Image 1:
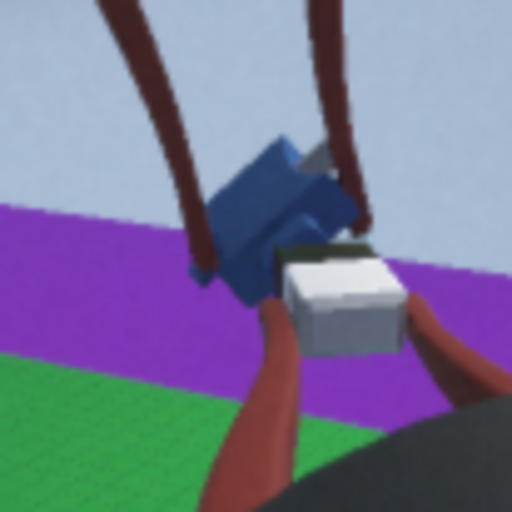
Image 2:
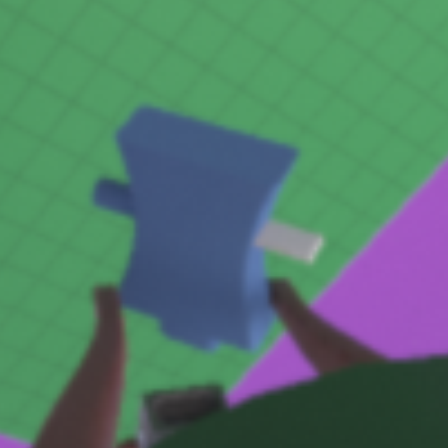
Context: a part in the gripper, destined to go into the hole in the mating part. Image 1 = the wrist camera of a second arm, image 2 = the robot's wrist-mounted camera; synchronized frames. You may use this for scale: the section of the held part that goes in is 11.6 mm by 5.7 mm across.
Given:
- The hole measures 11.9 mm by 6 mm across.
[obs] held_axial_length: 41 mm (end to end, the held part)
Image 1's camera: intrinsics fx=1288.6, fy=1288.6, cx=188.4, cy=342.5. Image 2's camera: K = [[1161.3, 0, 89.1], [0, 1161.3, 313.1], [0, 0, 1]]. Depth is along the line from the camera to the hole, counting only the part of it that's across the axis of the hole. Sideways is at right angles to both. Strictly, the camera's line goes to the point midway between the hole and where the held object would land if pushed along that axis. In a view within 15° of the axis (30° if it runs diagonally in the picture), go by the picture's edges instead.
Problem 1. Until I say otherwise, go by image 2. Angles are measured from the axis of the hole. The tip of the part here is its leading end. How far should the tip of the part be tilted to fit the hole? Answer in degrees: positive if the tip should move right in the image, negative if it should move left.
-3.2°
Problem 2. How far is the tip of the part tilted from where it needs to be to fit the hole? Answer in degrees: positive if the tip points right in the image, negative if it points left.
+3.2°
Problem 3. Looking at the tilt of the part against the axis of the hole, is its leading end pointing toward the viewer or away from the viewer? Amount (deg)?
Toward, 2.1°
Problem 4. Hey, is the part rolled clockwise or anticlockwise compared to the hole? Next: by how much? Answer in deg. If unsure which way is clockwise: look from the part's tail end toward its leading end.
Clockwise, 39.1°
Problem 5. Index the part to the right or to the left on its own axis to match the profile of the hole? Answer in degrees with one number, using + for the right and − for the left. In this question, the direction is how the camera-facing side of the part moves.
39.1
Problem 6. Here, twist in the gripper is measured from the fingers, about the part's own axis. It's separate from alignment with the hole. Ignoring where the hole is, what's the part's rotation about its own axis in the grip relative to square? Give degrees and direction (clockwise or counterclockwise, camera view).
30.9° clockwise
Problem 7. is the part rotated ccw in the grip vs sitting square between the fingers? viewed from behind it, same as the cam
no
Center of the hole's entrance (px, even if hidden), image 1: (320, 271)
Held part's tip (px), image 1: (296, 252)
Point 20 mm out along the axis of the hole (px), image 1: (296, 232)
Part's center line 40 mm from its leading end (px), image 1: (250, 197)
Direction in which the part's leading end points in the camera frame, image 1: [0.16, 0.35, -0.92]
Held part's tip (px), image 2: (191, 334)
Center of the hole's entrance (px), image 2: (187, 407)
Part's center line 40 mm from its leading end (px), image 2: (205, 147)
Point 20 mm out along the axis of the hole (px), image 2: (199, 333)
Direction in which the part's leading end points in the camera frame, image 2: [0.01, 0.73, 0.69]
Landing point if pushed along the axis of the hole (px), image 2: (181, 396)
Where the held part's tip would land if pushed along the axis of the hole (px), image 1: (317, 286)
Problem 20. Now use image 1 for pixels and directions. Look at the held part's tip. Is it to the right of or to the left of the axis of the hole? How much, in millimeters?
Left, 1.7 mm
